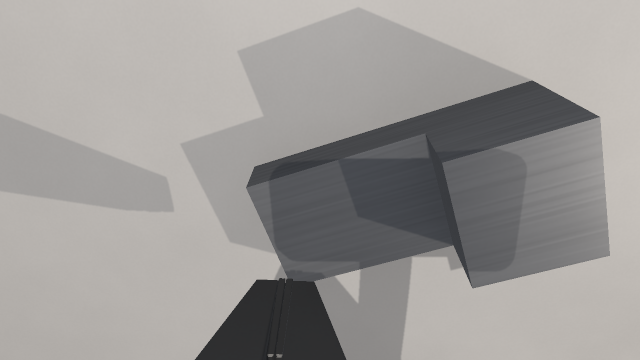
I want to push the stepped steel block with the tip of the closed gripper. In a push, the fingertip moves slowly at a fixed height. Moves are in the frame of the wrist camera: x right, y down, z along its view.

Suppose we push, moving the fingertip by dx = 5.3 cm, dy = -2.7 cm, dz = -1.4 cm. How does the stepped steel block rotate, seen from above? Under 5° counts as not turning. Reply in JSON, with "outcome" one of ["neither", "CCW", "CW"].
{"outcome": "neither"}

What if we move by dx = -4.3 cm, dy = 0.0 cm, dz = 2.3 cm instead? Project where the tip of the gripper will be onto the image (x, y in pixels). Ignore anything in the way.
[164, 276]

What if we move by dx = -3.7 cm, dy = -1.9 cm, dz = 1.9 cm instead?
[178, 219]

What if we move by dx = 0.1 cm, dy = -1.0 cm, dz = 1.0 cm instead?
[290, 252]

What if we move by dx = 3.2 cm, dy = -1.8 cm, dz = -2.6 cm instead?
[423, 244]

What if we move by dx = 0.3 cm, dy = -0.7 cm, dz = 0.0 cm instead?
[298, 269]
